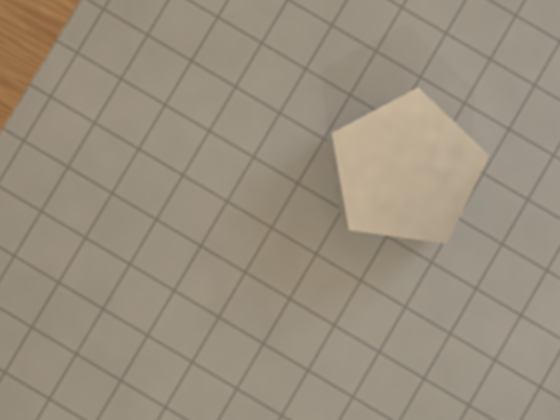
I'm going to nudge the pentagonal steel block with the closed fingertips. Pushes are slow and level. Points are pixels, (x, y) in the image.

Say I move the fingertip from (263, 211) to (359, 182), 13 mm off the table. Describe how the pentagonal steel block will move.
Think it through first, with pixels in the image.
In the image, it goes mostly right.
The center of mass is at (401, 171).
The push's line passes through the center of mass.
Pushing right, through the center of mass, slides it with almost no turn.
Answer: It slides along with almost no turn.
